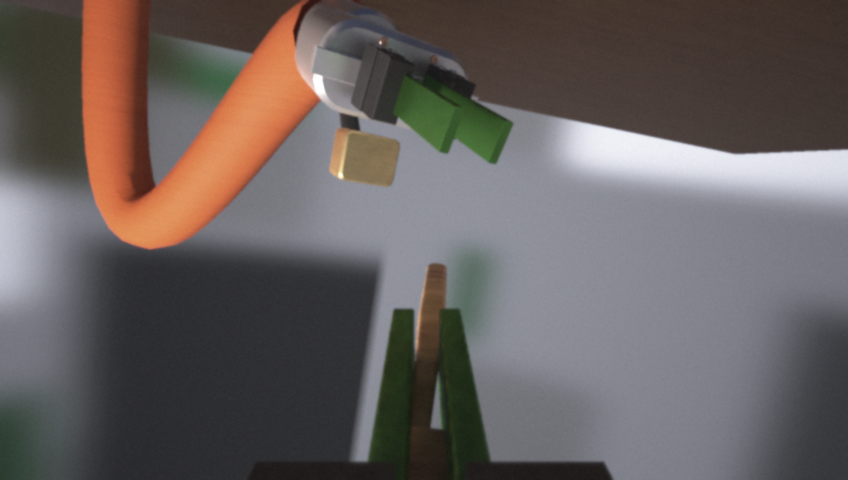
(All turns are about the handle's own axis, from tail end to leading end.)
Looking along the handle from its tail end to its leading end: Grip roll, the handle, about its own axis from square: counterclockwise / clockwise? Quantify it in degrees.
clockwise, 5 deg
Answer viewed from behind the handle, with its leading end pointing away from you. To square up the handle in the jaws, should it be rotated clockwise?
no
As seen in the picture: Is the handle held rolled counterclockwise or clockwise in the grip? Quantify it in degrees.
clockwise, 5 deg
